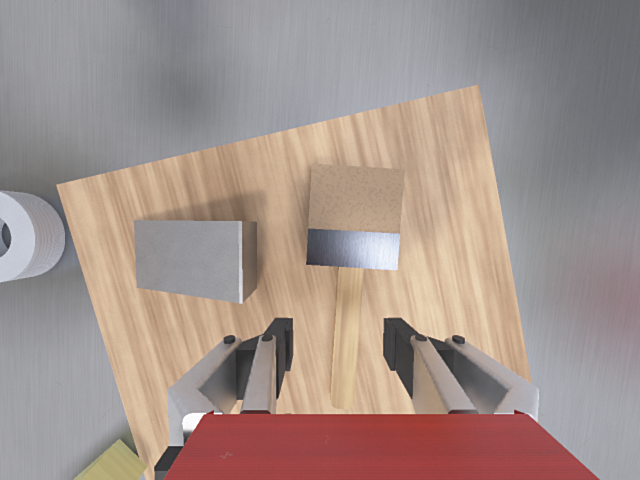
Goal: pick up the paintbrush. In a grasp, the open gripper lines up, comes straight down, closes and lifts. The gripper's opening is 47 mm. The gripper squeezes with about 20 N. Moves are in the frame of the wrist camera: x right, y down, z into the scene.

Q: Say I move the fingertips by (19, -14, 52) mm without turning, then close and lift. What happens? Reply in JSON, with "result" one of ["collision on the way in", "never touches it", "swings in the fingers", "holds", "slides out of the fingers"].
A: {"result": "holds"}
